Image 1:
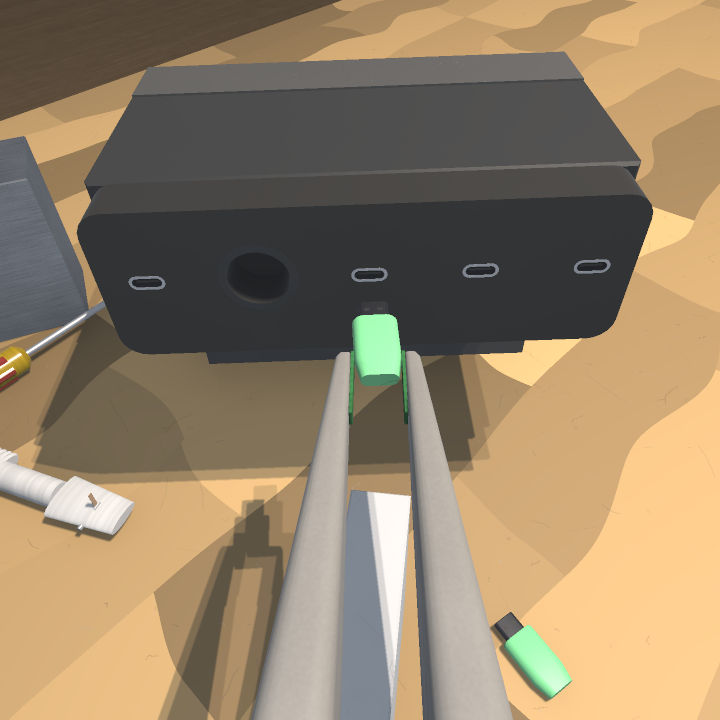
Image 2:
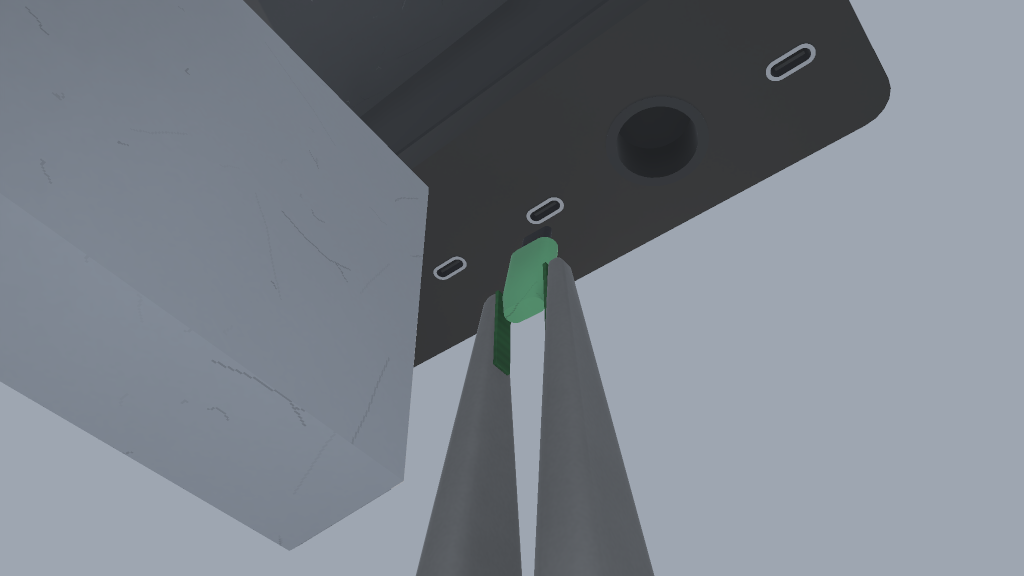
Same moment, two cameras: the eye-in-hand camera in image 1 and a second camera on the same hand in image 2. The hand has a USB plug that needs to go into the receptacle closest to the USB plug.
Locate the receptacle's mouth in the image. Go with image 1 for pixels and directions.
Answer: (369, 274)

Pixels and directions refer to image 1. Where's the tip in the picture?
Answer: (372, 304)

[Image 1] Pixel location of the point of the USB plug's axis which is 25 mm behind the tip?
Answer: (379, 370)

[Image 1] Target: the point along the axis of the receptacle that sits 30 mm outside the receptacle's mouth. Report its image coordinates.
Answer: (373, 344)

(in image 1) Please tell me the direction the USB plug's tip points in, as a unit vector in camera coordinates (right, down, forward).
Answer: [-0.05, -0.75, 0.66]

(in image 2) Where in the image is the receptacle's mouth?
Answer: (545, 210)

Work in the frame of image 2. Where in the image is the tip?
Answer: (537, 235)

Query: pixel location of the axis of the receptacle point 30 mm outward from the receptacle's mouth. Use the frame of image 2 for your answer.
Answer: (539, 287)

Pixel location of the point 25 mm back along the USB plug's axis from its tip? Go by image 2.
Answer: (525, 300)

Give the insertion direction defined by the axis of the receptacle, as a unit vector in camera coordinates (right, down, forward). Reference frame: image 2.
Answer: [0.08, -0.65, 0.75]

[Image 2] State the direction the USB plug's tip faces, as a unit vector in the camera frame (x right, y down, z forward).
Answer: [0.13, -0.63, 0.77]

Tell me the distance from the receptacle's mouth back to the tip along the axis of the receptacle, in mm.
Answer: 11.7 mm

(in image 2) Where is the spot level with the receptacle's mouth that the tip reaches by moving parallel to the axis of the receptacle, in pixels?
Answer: (539, 207)

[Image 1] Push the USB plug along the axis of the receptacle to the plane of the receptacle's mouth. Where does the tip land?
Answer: (371, 279)

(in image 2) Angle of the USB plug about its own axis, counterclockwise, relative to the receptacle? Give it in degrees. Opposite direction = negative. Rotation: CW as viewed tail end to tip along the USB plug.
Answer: -0.8

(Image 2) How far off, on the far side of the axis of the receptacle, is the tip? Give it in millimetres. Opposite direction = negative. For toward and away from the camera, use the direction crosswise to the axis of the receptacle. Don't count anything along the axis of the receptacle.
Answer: -0.9

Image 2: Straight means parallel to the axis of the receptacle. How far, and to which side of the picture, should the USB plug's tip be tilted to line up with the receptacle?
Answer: 3.2° to the left

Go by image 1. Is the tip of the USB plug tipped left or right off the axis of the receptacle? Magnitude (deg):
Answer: left, 1.4 deg

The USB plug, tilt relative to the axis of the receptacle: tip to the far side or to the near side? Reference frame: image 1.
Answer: near side

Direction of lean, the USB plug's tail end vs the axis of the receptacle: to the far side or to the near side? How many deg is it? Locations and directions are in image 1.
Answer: far side, 3.2 deg
